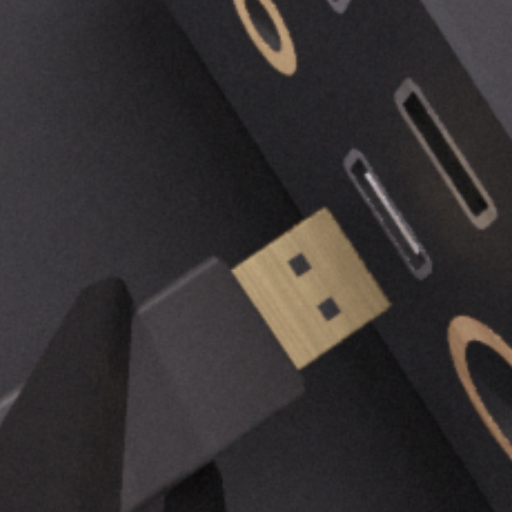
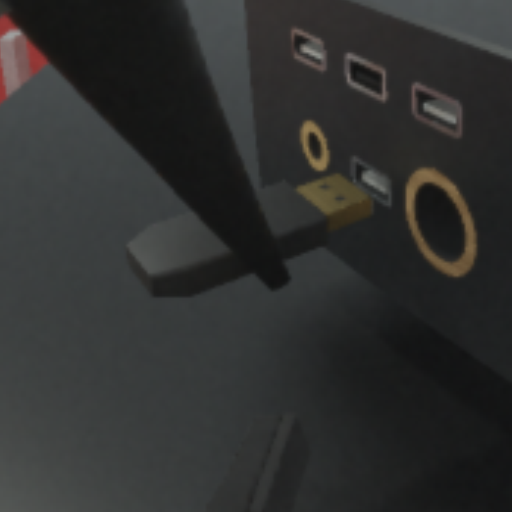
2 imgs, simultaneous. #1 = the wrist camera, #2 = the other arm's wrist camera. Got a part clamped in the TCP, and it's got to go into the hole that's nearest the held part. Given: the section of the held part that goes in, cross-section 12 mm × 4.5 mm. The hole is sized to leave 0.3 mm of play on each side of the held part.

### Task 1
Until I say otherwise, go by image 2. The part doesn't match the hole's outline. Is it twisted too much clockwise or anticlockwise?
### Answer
clockwise
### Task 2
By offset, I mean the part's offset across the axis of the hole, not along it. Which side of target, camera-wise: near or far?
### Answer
Near.
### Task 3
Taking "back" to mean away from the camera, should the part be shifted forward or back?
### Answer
back
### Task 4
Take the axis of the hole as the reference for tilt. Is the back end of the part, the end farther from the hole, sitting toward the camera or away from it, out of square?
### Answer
Toward the camera
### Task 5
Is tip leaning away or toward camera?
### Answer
away
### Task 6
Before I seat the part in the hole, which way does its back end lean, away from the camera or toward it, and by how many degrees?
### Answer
Toward the camera, by 2 degrees.
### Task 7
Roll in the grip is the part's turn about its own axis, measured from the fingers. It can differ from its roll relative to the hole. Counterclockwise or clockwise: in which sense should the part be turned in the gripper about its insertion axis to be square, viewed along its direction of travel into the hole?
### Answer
Clockwise
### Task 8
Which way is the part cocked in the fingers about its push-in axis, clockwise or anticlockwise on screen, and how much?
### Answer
anticlockwise, 21°
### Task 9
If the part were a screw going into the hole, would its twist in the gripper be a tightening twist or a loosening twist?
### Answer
It would be a loosening twist of 21 degrees.
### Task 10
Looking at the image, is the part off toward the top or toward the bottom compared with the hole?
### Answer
It's off toward the bottom of the image.
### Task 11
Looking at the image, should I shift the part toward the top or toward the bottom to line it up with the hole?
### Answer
Shift it toward the top of the image.
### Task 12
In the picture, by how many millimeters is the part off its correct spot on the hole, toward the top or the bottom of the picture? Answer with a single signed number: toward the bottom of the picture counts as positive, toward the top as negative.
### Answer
+1.4 mm
